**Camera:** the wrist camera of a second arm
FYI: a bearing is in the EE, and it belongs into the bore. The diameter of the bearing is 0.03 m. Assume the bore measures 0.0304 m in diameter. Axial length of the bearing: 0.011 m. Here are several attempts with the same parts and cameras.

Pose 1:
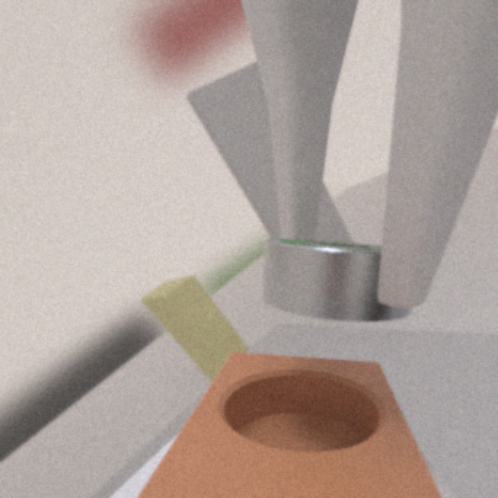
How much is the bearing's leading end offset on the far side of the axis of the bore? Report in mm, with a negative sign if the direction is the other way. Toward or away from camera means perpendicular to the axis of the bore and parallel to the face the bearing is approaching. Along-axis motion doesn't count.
9.2
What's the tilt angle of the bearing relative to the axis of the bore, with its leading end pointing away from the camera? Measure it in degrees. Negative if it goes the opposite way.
0
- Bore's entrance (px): (303, 401)

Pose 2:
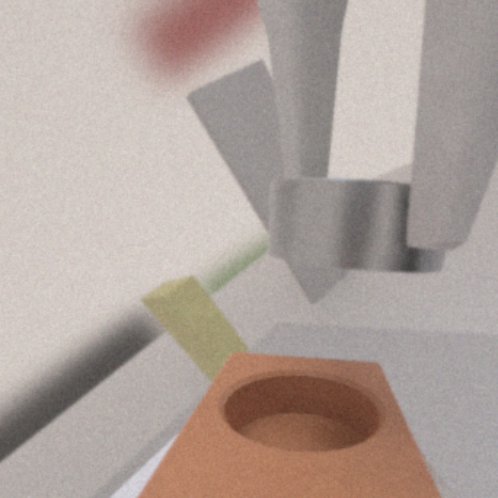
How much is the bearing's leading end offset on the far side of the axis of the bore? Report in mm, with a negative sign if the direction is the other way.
1.9
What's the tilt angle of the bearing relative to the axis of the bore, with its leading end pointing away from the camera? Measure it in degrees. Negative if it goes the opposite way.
0
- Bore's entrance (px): (303, 401)

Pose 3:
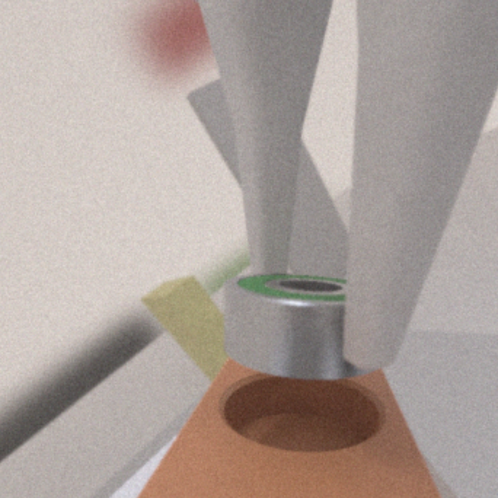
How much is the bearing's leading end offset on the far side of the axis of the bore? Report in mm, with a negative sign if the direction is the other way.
0.0
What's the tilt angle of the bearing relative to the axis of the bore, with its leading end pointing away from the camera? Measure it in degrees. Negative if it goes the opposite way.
0
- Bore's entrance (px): (303, 401)

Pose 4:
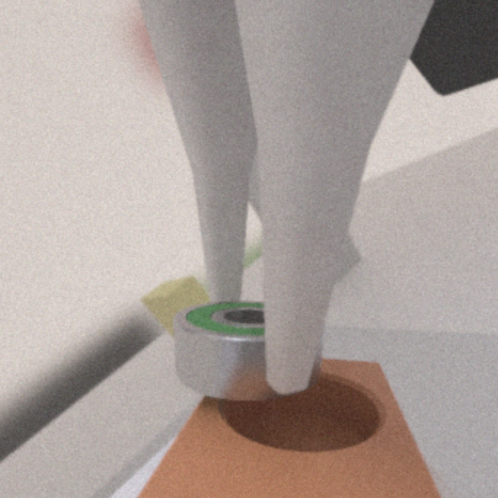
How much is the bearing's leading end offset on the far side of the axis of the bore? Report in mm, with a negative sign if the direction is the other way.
8.4
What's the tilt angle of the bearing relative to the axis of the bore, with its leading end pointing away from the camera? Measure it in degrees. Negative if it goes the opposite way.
0
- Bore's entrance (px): (303, 401)

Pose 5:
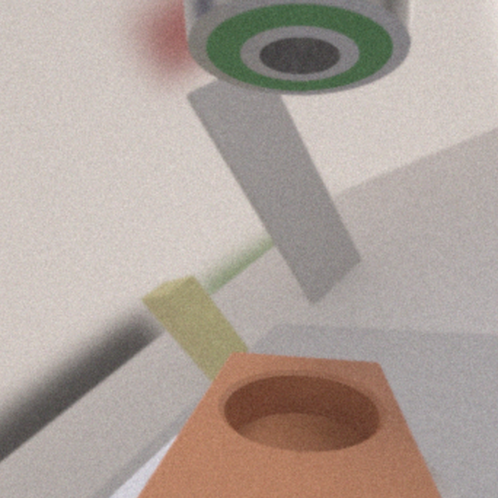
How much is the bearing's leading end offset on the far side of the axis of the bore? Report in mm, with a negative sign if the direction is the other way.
-2.5
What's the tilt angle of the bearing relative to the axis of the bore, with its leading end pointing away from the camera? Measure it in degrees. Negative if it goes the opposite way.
0
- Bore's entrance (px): (303, 401)

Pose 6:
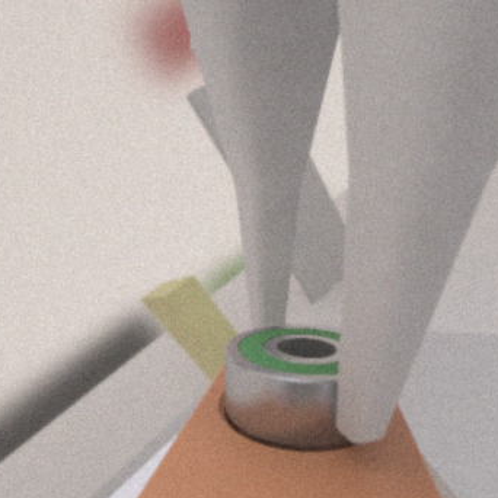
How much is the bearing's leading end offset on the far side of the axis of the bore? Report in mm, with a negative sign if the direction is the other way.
0.0
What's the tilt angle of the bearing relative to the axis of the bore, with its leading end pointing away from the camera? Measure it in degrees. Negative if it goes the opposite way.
0
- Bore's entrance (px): (303, 401)

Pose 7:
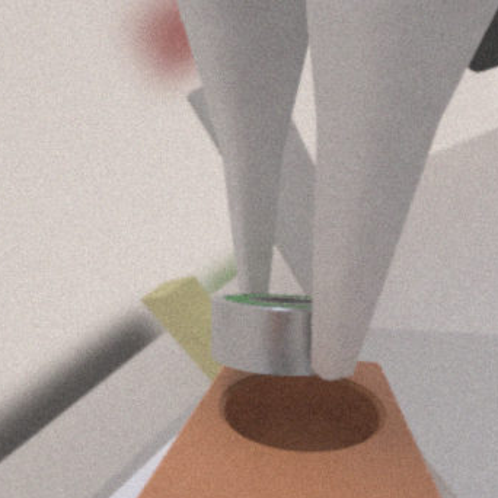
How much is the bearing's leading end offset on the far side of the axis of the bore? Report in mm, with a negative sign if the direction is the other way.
7.2
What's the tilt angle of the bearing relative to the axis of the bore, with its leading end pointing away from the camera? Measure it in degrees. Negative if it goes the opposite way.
-6
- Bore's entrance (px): (303, 401)
